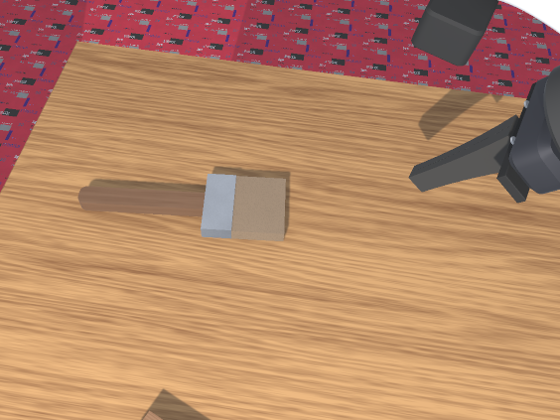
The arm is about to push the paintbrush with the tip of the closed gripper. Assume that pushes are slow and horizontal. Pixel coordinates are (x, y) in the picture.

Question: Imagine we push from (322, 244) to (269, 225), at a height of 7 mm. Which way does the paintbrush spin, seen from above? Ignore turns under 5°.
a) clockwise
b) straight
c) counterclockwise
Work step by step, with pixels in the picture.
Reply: In the picture, it goes mostly left.
The center of mass is at (208, 204).
The push's line passes through the center of mass.
Pushing left, through the center of mass, slides it with almost no turn.
Answer: b
